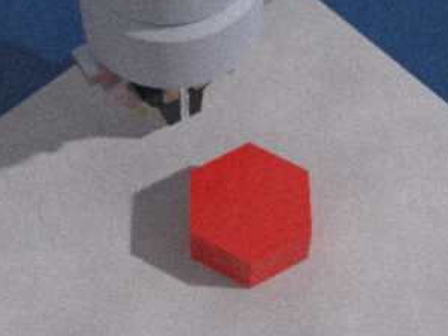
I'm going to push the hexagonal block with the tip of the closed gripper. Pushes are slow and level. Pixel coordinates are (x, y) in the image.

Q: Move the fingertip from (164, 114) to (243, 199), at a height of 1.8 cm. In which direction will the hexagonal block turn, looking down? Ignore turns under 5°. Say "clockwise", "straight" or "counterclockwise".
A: straight
